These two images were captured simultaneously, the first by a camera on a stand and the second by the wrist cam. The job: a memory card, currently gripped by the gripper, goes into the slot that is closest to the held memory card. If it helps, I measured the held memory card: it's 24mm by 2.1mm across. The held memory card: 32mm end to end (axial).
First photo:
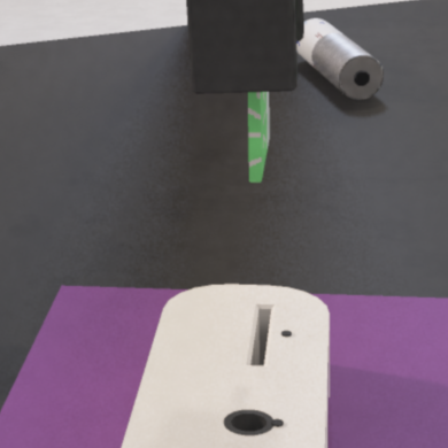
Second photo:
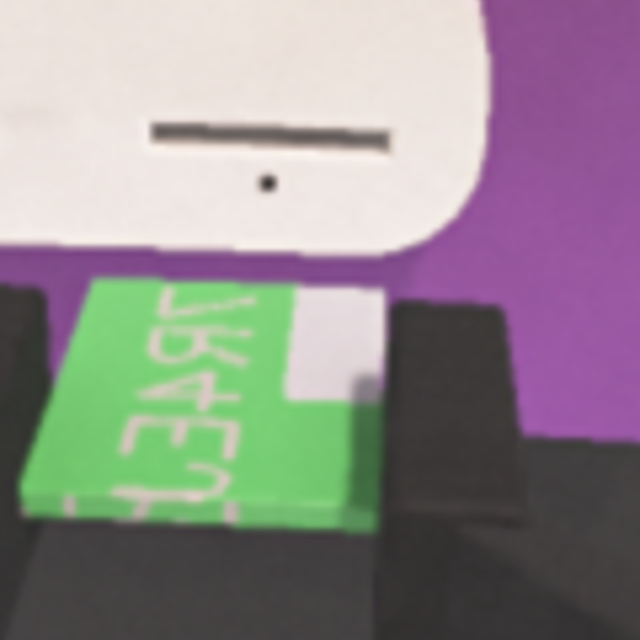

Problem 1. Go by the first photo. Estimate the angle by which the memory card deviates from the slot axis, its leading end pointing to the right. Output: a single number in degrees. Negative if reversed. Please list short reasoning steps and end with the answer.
Leading end at [259, 159]
10 mm back along its center line: [259, 106]
If it were straight, that would be at [259, 106]
The difference has a component of 0.0 px to the right
At about 5.62 px/mm, that's 0.0 / 5.62 = 0.0 mm
Its rear end leans asin(0.0 / 10) = 0° that way
Final answer: 0
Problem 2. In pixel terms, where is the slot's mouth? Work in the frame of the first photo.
[261, 333]
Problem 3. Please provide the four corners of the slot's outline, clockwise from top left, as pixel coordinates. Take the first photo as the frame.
[258, 305], [271, 305], [263, 364], [250, 363]
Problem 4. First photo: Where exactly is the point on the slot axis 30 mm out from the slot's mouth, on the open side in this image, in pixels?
[259, 185]
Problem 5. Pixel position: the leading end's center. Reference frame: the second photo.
[238, 294]
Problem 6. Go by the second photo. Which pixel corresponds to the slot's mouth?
[268, 139]
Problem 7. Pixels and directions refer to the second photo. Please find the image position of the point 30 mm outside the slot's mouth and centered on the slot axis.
[243, 266]
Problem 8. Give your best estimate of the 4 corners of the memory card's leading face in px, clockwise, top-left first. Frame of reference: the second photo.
[94, 278], [384, 289], [382, 311], [95, 300]
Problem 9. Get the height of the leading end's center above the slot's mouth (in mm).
35.0
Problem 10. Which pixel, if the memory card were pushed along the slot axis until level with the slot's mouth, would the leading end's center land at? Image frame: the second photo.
[268, 141]
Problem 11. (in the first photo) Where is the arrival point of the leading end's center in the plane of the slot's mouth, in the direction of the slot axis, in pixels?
[262, 333]
